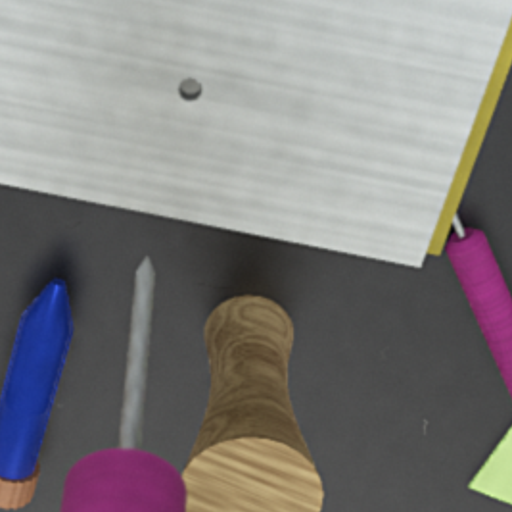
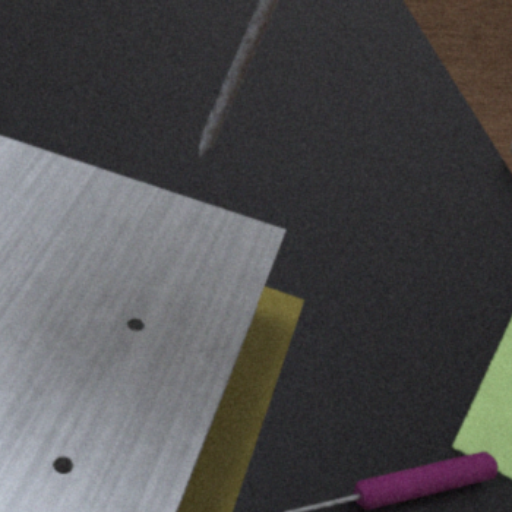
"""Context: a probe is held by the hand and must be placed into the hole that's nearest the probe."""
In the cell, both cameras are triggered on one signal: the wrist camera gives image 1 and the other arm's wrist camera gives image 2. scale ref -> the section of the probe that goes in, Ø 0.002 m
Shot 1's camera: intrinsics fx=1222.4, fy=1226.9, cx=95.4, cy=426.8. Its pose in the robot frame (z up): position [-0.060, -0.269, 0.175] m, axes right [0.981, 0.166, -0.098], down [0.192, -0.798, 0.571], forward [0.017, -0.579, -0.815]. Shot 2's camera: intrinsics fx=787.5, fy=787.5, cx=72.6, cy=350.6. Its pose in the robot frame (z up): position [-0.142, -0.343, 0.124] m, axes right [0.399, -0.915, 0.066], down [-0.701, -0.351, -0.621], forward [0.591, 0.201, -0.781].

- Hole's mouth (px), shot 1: (190, 90)
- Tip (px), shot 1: (147, 257)
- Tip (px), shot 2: (200, 156)
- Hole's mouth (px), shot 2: (135, 324)
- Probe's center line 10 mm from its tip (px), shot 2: (228, 93)
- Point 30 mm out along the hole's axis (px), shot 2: (162, 190)
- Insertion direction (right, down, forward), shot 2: [-0.07, 0.62, 0.78]
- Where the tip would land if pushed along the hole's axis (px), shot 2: (156, 342)
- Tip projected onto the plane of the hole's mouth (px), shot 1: (165, 120)

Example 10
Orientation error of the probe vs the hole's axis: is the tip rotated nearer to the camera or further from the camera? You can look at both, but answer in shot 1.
Nearer

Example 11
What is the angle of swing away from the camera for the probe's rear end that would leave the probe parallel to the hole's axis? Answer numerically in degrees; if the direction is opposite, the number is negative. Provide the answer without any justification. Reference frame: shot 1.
-9

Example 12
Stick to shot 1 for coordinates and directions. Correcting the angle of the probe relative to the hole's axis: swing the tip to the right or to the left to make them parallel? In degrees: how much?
1° right

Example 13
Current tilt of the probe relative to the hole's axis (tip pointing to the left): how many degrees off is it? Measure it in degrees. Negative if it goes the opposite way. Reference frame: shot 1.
1

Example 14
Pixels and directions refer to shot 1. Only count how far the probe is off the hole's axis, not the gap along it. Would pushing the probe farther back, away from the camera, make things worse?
Yes

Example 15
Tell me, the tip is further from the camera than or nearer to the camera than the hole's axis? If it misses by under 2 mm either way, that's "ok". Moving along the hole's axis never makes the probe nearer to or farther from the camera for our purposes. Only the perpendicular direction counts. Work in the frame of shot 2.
Nearer
